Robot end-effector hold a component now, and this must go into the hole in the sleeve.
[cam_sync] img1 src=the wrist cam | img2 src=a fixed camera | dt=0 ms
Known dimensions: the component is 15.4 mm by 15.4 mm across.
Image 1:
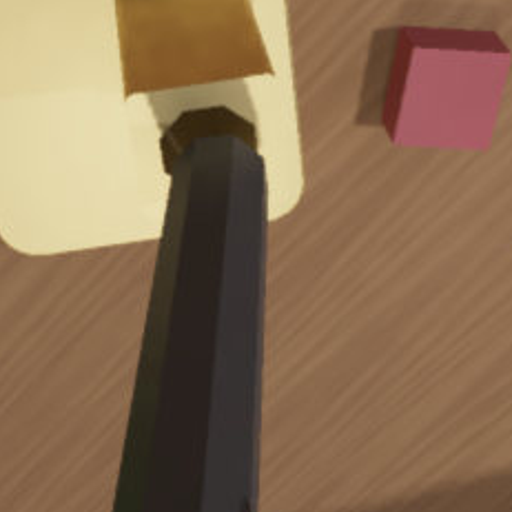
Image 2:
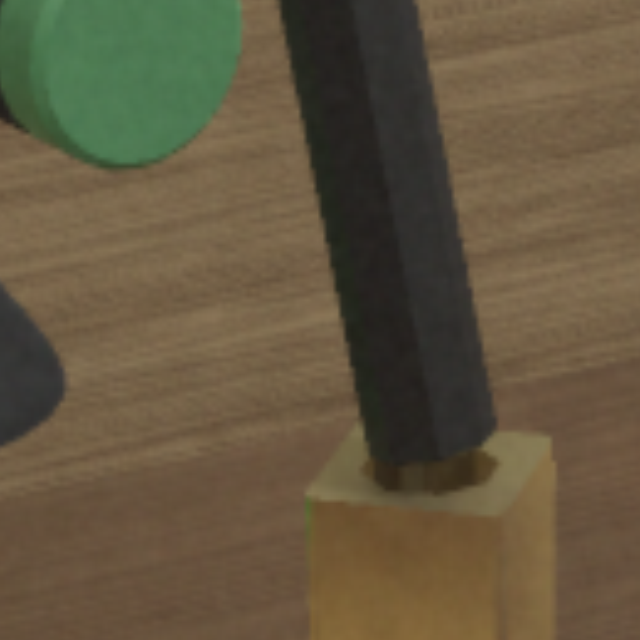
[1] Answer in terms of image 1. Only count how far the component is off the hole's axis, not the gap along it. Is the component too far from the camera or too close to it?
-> Too far from the camera, by 2.5 mm.
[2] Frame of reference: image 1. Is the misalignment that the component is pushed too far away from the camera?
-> Yes
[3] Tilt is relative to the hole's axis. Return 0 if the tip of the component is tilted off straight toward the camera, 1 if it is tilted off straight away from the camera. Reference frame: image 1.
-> 1
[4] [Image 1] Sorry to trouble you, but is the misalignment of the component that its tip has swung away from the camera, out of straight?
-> Yes
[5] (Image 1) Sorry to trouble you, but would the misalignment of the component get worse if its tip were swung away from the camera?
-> Yes
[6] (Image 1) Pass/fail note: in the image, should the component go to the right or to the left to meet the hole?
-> To the left
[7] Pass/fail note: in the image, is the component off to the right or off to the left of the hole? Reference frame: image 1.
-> Off to the right
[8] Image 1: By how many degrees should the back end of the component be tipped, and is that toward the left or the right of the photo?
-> 10.6°, toward the right.
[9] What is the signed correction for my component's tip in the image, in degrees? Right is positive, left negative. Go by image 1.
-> -10.6°
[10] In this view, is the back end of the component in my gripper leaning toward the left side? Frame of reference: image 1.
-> Yes
